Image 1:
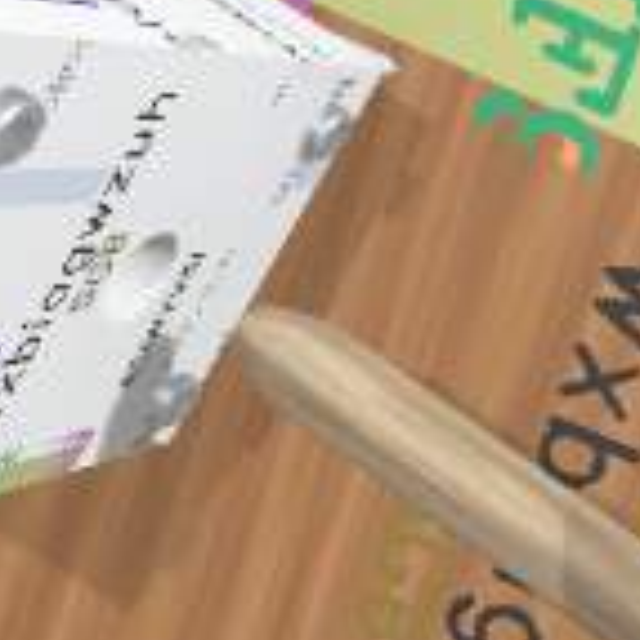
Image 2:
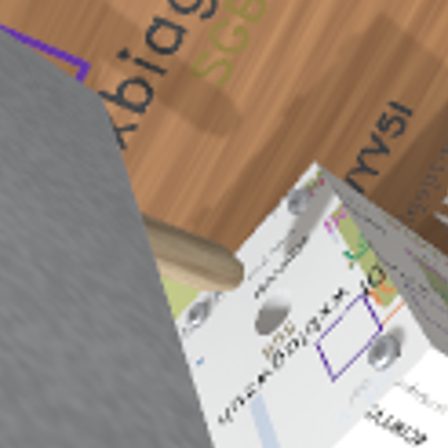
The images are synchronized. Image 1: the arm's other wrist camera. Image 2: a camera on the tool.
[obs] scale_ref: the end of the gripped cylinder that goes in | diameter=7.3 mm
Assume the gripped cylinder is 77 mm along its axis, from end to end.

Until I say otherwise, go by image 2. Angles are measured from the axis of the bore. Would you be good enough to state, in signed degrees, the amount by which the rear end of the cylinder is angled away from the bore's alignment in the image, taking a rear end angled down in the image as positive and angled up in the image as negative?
+8.6°

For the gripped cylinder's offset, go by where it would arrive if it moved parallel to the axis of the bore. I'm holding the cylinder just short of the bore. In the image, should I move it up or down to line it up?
down

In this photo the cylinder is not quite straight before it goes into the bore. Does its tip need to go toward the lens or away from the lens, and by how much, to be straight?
Toward the lens, 15.2°

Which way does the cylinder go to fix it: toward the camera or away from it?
Toward the camera, 3.8 mm.

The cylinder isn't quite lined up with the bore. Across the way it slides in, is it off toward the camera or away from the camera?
away
